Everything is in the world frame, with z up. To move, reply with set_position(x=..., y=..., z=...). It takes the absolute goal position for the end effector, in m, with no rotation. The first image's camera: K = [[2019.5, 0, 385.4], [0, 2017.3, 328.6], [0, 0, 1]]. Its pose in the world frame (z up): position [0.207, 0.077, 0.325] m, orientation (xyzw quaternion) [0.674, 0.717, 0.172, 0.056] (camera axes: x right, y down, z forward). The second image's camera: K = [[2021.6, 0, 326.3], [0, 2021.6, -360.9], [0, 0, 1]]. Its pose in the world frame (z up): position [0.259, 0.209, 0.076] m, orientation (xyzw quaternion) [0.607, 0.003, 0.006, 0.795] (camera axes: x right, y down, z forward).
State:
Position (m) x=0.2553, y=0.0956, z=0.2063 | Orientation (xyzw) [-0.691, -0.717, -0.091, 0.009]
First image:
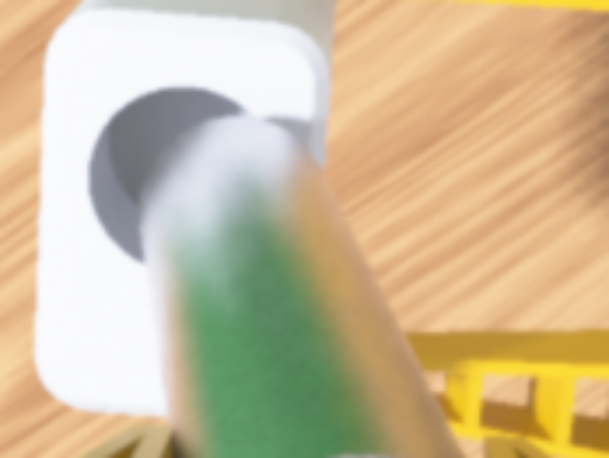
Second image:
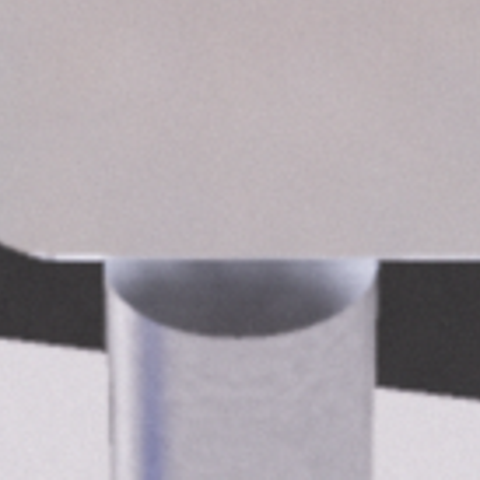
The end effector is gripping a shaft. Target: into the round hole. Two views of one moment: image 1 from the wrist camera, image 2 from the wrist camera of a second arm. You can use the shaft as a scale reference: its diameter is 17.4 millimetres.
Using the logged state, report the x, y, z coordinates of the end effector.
x=0.2553, y=0.0956, z=0.2063
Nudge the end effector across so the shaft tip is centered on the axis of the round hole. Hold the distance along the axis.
set_position(x=0.2543, y=0.0906, z=0.2056)
